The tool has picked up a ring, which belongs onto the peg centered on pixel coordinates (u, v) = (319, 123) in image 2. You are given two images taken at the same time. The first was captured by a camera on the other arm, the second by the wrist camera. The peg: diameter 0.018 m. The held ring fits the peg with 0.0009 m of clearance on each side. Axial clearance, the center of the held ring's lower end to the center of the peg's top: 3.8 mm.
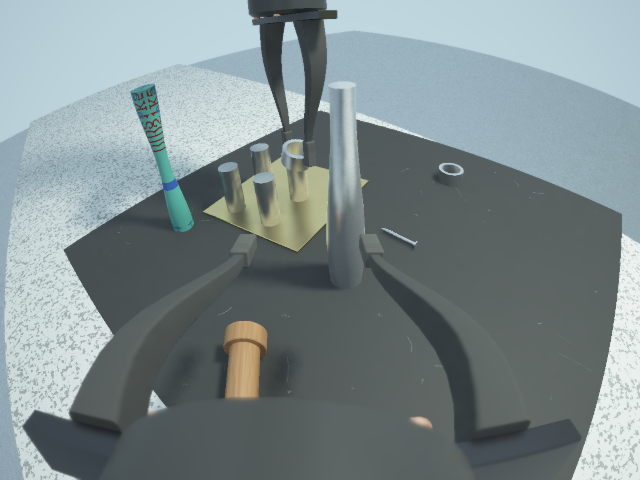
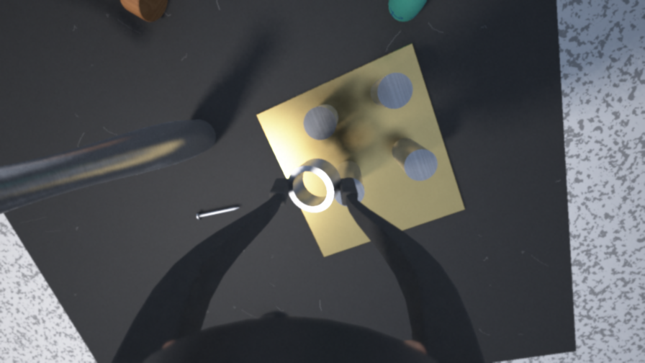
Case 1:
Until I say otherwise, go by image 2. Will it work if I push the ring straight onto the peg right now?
Not yet. Swing the ring's back end 16° right and 5° toward the top of the picture, pivoting on its leading end. Shift the ring 31.3 mm toward the top of the picture. Then push it straight on.
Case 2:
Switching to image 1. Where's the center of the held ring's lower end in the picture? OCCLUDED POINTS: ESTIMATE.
[296, 161]
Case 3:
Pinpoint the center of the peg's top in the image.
[263, 177]
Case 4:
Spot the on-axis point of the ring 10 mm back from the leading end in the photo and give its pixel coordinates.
[298, 152]
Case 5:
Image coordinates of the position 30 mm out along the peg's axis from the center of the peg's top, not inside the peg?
[258, 144]
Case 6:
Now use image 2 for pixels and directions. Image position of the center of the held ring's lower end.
[319, 180]
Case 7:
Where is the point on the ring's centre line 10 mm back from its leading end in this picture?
[312, 187]
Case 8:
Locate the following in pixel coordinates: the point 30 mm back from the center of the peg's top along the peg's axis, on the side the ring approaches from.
[313, 129]
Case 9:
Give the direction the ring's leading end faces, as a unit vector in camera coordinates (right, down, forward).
[0.35, -0.35, 0.87]
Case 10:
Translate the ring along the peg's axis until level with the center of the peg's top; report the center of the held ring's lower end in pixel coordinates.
[319, 178]
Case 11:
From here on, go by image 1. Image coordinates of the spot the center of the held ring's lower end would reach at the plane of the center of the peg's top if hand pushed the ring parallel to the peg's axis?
[296, 165]
